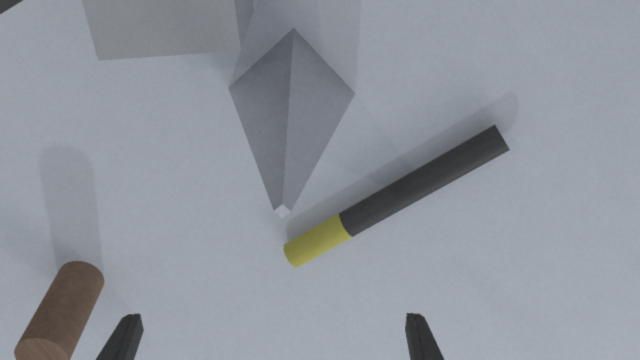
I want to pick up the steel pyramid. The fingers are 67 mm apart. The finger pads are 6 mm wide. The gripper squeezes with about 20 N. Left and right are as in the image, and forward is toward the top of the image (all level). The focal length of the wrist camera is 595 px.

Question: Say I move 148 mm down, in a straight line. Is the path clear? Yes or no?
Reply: Yes

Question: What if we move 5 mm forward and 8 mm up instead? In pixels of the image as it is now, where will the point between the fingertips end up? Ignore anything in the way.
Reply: [271, 329]

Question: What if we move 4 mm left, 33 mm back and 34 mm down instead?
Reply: [272, 320]

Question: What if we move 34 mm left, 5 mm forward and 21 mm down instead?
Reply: [155, 256]
